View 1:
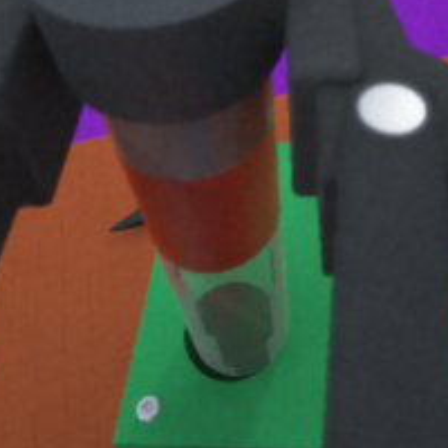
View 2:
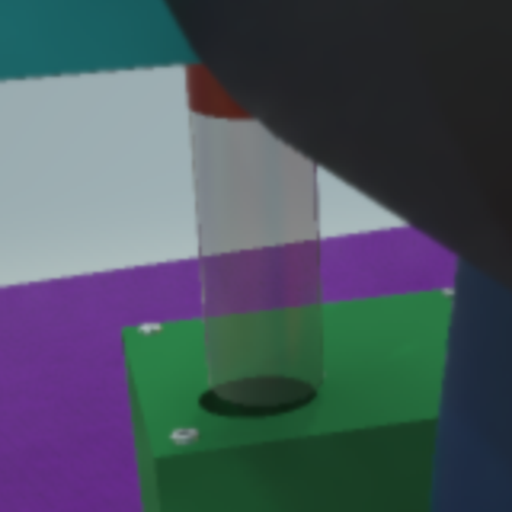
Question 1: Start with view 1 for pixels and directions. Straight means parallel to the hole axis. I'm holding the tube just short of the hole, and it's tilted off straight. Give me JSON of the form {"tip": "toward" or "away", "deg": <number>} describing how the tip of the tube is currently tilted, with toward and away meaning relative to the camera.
{"tip": "away", "deg": 7}
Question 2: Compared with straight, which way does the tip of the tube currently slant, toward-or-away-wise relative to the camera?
Away from the camera
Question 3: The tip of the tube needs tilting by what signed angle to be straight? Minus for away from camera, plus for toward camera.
+7°
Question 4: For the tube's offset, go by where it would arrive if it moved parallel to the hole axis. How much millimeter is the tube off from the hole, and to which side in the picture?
1.7 mm to the right
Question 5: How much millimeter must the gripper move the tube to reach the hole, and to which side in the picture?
1.7 mm to the left
